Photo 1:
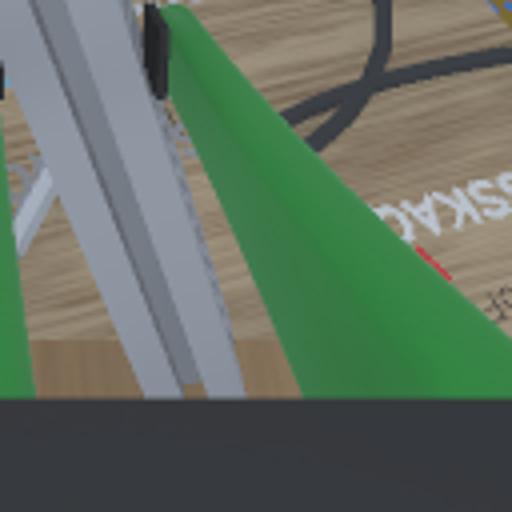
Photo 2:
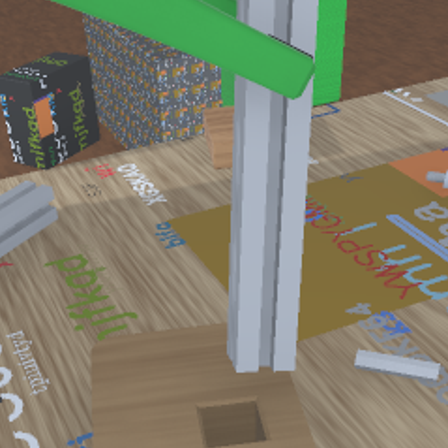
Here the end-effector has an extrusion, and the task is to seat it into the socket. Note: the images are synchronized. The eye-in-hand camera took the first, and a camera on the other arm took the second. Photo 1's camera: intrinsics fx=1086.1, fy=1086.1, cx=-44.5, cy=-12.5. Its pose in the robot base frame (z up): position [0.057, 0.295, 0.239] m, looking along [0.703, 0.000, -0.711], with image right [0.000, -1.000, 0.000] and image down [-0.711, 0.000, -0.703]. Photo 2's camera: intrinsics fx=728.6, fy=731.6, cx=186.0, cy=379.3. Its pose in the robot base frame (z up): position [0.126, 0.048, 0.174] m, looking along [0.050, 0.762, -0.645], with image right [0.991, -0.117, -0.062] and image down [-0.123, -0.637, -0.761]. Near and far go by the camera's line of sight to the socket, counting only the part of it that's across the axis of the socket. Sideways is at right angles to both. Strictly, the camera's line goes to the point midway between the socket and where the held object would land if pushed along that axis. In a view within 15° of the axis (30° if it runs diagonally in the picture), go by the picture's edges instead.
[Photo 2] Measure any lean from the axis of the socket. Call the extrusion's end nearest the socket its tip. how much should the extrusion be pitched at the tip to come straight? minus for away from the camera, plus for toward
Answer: -20°
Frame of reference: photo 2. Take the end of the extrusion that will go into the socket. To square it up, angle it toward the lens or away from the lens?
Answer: Away from the lens
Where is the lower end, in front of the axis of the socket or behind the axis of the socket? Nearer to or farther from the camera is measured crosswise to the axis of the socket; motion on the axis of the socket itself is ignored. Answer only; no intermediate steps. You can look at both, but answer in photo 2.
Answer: Behind
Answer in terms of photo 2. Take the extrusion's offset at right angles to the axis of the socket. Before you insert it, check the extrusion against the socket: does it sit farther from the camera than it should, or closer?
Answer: Farther
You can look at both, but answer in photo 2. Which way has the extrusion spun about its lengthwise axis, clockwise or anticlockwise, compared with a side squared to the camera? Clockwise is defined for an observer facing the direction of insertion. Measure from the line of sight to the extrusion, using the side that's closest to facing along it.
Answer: Anticlockwise
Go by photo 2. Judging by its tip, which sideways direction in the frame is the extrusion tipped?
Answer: Left
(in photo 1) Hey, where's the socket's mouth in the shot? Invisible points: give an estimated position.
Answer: [240, 448]
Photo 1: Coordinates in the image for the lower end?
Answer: [191, 364]
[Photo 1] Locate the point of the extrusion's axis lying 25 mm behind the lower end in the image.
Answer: [168, 299]
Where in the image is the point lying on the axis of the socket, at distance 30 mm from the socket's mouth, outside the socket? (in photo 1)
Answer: [268, 389]
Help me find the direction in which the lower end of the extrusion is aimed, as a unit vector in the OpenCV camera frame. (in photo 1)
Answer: [0.32, 0.74, 0.59]
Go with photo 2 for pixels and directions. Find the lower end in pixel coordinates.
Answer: [259, 361]
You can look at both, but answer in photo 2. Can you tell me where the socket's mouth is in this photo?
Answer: [232, 421]
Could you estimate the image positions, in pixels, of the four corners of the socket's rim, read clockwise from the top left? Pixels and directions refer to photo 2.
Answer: [199, 405], [255, 398], [267, 437], [207, 445]
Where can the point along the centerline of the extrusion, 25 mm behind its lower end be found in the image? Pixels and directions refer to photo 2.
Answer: [262, 291]
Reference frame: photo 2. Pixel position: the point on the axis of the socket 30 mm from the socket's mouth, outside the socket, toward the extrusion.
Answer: [230, 353]
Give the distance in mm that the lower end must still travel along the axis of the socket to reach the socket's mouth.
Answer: 16 mm
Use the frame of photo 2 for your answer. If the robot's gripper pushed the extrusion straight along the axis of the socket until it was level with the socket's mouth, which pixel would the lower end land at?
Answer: [259, 395]
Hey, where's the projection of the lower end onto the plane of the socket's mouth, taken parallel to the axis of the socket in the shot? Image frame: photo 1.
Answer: [181, 395]
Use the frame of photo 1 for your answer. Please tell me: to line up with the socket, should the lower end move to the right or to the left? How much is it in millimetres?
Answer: 16 mm right
